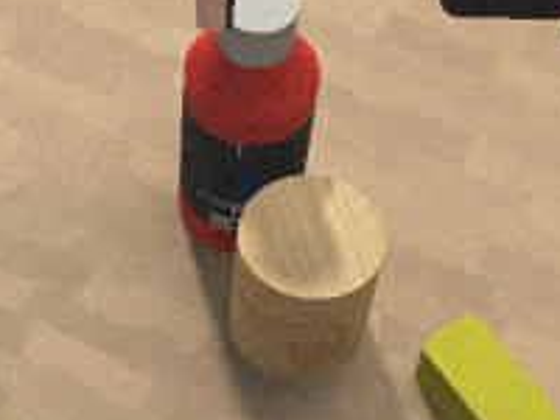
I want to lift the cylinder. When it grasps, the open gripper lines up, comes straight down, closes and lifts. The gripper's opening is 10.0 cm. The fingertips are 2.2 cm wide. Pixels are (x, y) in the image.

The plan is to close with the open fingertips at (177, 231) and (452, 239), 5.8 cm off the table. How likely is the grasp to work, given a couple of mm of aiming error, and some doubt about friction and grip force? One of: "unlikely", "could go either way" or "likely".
could go either way
